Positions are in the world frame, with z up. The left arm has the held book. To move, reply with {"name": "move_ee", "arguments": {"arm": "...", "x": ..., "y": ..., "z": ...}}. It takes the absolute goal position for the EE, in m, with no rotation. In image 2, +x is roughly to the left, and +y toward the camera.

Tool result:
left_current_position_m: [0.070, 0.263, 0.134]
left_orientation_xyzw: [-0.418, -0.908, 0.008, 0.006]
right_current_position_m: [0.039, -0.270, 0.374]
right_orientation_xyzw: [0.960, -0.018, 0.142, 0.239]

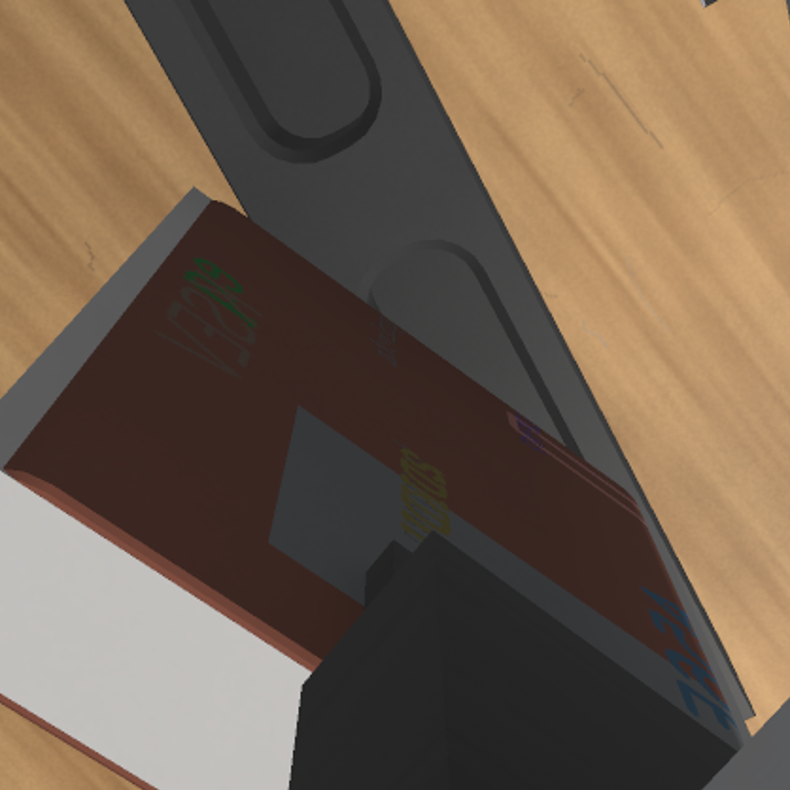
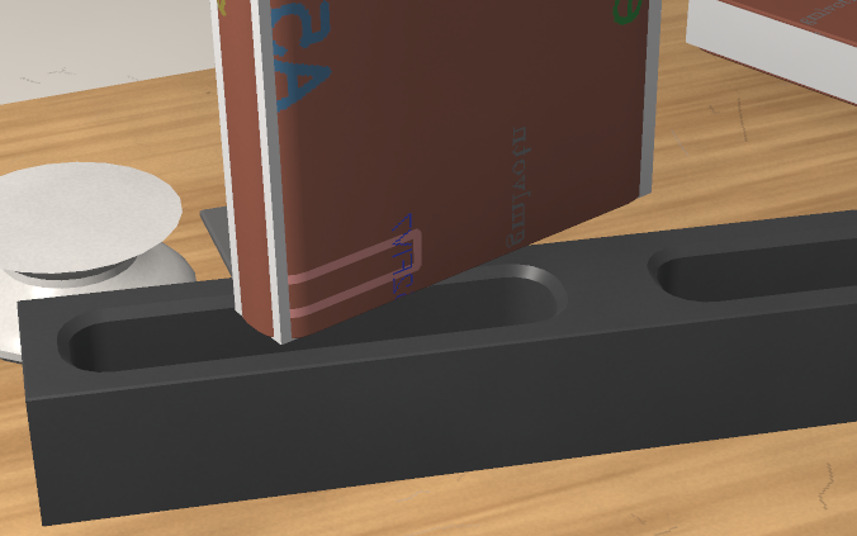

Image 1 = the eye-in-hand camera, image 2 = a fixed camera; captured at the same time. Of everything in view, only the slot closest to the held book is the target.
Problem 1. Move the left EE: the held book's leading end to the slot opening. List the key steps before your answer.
Now at [0.070, 0.263, 0.134]
Move by [0.023, 0.016, -0.006]
x: 0.070 + 0.023 = 0.093
y: 0.263 + 0.016 = 0.279
z: 0.134 - 0.006 = 0.128
Final answer: {"name": "move_ee", "arguments": {"arm": "left", "x": 0.093, "y": 0.279, "z": 0.128}}
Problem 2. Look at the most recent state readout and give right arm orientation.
[0.960, -0.018, 0.142, 0.239]
